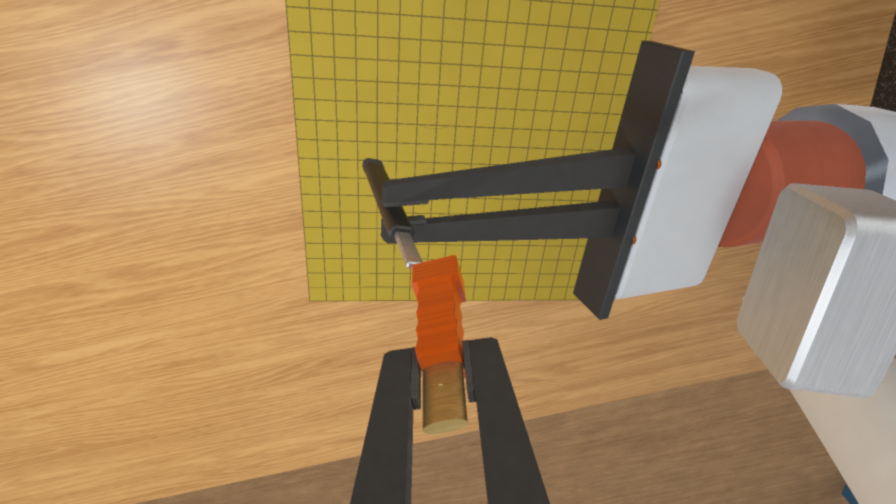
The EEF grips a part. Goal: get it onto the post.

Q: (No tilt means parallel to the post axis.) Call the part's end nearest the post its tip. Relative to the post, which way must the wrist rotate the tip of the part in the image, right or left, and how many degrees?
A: Left, 13.1 degrees
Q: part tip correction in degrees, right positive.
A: -13.1
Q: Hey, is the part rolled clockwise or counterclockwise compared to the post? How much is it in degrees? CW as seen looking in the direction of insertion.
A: Counterclockwise, 30.5 degrees
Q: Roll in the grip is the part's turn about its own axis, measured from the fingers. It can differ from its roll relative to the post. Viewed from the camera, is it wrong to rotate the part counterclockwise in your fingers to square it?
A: Yes
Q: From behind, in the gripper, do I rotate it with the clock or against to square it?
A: with
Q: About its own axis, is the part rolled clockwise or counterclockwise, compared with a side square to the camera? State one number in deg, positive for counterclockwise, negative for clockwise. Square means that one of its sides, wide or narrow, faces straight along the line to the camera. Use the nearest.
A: 12.9
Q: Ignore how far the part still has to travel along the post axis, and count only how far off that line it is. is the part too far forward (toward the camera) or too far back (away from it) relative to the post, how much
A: too far back, 4.5 mm
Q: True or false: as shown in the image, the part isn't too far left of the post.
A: True
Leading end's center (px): (438, 273)
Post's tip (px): (415, 266)
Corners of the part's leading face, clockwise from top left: (411, 264), (455, 253), (464, 282), (421, 292)
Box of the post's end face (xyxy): [406, 262, 424, 270]
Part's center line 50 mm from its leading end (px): (444, 410)
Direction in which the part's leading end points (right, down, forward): [-0.04, -0.53, 0.85]
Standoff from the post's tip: 0.17 cm
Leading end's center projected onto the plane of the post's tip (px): (436, 270)
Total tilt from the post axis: 13.5 degrees
